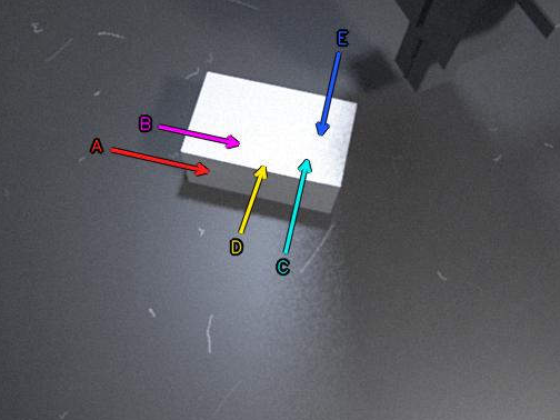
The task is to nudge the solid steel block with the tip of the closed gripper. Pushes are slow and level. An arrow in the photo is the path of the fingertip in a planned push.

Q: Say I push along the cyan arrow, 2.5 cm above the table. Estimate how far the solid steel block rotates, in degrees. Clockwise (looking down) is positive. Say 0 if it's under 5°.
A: -27
